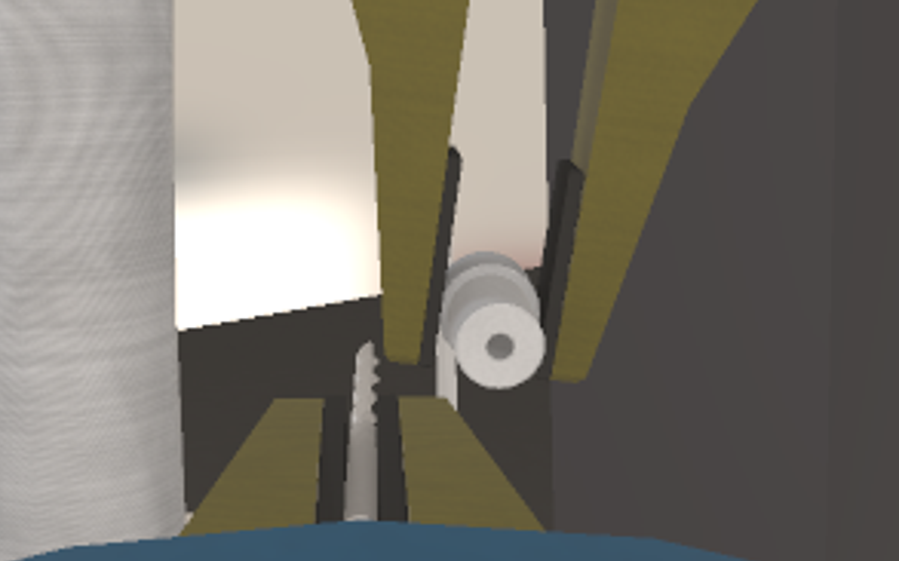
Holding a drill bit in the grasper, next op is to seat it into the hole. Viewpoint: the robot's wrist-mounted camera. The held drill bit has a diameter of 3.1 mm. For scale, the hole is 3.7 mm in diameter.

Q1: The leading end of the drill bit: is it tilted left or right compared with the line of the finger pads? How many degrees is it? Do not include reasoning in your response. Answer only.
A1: Right, 1°

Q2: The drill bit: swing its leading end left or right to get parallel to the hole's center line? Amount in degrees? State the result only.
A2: 0°

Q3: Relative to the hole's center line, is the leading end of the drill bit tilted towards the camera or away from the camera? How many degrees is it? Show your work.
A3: If it were straight, the drill bit would be seen about 19° from end-on
It's seen about 16° from end-on
Its rear end leans 19 - 16 = 3° towards the camera, so its leading end points away from the camera
Final answer: Away, 3°
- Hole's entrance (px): [500, 347]
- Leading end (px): [367, 352]
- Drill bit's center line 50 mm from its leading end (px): [360, 496]
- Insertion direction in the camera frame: [-0.01, -0.27, 0.96]
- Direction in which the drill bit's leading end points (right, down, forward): [0.00, -0.22, 0.97]
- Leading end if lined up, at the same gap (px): [501, 350]
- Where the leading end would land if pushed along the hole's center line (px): [367, 348]
